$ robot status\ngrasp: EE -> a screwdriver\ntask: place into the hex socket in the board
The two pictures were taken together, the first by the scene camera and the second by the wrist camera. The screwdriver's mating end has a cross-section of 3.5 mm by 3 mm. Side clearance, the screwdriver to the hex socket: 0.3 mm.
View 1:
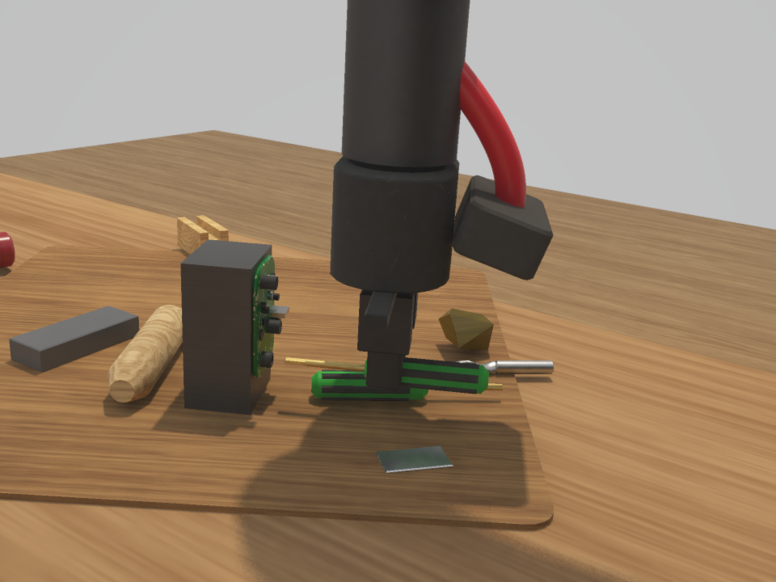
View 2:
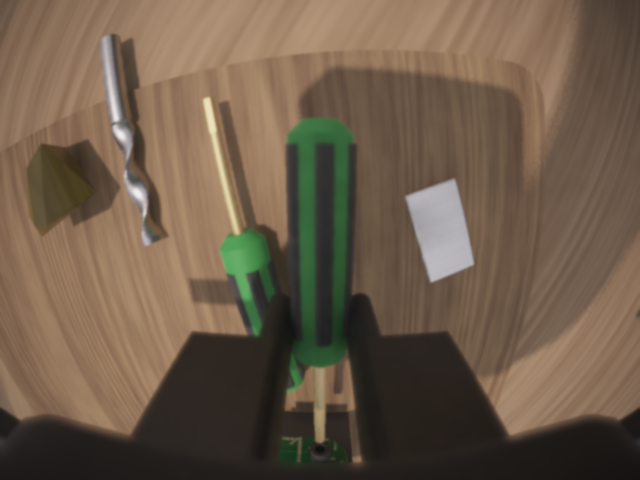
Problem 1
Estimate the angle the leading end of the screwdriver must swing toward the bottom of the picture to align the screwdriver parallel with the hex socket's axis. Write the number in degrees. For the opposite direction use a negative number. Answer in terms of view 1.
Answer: 0.0

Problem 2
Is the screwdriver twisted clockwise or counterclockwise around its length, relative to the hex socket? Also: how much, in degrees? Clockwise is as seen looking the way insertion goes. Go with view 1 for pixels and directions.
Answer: Hard to tell from this view: somewhere between 21.0° clockwise and 8.0° counterclockwise. I'd look again from closer, or from another side.
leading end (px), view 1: (285, 360)
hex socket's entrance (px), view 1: (272, 359)
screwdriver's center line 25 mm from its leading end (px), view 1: (336, 365)
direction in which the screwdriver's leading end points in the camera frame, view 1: [-0.99, -0.09, 0.09]
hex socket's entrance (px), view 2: (320, 448)
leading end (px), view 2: (319, 439)
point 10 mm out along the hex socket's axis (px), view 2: (320, 434)
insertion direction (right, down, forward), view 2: [0.00, 0.95, 0.30]
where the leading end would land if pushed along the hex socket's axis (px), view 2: (319, 449)
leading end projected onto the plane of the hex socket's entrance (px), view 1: (272, 359)
